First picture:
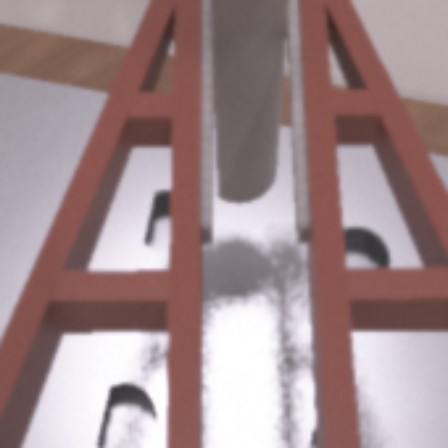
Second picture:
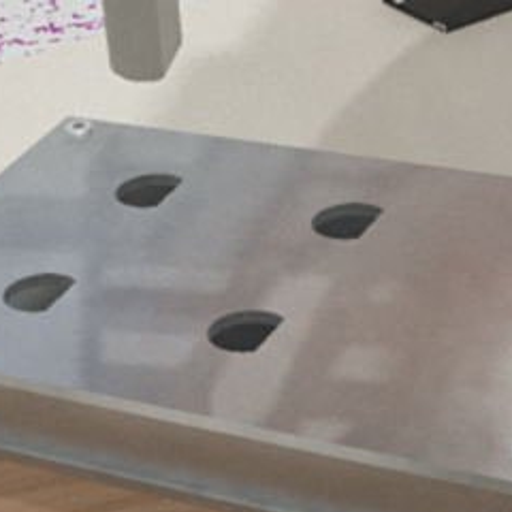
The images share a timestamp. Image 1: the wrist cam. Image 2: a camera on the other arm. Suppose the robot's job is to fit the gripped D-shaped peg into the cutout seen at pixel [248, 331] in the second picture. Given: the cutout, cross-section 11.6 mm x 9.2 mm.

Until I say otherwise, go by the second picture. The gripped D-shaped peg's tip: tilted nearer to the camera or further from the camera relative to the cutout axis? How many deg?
further, 6°
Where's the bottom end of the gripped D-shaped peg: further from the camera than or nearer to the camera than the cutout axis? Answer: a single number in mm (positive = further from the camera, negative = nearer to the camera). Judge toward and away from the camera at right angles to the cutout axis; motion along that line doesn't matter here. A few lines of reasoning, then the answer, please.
The second picture: tip at [151, 63], cutout at [248, 331]
The first picture: tip at [239, 170], cutout at [167, 220]
Let g be the gap along the axis, d the offset away from the second picture's camera, and s the offset to the right in the second picture
s ≈ -10.2 mm
In the second picture it looks 36.5 mm out along the axis: 0.86 g + 0.51 d + 0.01 s = 36.5
In the first picture it looks 5.6 mm out along the axis: 0.29 g - 0.94 d - 0.16 s = 5.6
Solving: g = 38.1 mm, d = 7.5 mm
Final answer: 7.5
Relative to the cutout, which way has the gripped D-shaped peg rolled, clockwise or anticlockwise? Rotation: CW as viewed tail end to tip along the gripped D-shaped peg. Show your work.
Across its tip, its midline runs from [125, 63] to [177, 64]
Matched to the cutout, that would run from [127, 60] to [175, 67]
So it's rolled about 12° anticlockwise
Final answer: anticlockwise
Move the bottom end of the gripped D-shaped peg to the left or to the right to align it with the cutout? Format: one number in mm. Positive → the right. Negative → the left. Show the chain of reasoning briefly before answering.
Tip at [151, 63], cutout at [248, 331]
Gap along the axis ≈ 38.1 mm
Pushed straight in, it lands at [174, 311]
Its miss has a component of 72.4 px to the left
Scale that way ≈ 7.1 px/mm
Offset = 72.4 / 7.1 = 10.2 mm
Final answer: 10.2
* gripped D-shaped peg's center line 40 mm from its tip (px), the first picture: [240, 23]
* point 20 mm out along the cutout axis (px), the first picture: [162, 184]
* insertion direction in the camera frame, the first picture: [0.01, 0.47, 0.88]
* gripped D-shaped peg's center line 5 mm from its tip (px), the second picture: [147, 30]
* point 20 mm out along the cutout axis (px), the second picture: [239, 203]
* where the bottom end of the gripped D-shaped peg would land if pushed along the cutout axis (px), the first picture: [235, 241]
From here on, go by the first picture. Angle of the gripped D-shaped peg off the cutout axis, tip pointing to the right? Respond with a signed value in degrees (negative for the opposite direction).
1
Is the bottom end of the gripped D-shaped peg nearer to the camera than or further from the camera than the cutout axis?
nearer
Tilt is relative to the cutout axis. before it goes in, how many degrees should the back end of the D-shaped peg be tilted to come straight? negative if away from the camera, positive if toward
+6°
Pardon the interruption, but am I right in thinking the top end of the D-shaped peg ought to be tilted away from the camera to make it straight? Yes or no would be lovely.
No
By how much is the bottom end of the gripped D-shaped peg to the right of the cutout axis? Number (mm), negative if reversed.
11.8
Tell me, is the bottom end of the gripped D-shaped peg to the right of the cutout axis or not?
yes
